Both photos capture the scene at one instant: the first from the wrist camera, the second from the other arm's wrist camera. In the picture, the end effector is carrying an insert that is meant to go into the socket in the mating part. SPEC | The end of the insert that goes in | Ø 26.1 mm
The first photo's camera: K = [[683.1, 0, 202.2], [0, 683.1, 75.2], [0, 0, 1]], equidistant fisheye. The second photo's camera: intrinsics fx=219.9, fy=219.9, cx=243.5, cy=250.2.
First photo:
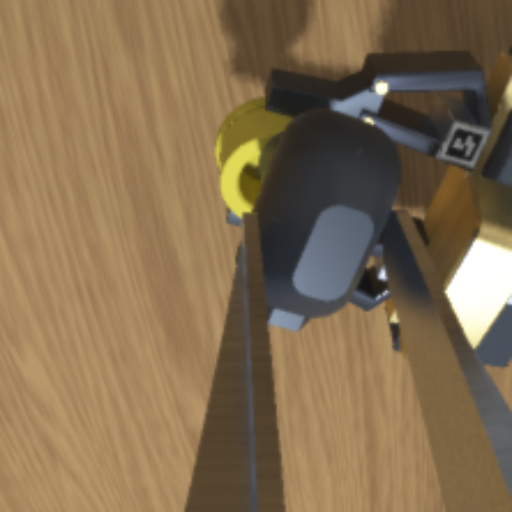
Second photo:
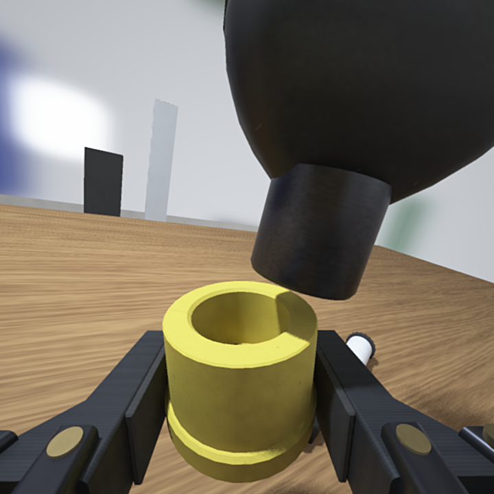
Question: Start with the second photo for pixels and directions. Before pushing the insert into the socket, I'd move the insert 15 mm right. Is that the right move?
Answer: Not yet. That move goes the wrong way. Tilt the insert's back end 13° left and 5° toward the camera, pivoting on its tip. Shift the insert 15 mm left. Then slide it straight in.
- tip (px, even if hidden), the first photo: (295, 164)
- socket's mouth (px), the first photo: (275, 183)
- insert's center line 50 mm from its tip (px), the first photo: (318, 219)
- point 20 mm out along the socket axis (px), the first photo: (279, 215)
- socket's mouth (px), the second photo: (240, 309)
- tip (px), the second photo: (299, 277)
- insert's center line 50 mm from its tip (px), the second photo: (368, 53)
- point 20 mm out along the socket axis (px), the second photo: (240, 237)
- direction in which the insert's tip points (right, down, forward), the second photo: [-0.24, 0.95, 0.20]
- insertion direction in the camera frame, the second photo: [0.00, 0.97, 0.26]
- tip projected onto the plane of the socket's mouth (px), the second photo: (296, 312)
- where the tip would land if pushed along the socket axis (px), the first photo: (292, 150)
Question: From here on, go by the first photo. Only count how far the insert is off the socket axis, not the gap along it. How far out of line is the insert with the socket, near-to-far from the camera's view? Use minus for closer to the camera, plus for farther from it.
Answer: -12 mm
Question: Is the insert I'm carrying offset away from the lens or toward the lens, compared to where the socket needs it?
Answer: It's offset toward the lens.
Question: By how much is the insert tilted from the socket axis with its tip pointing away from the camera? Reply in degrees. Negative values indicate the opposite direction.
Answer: +14
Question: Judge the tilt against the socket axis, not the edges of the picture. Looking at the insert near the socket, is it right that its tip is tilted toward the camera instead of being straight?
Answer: No
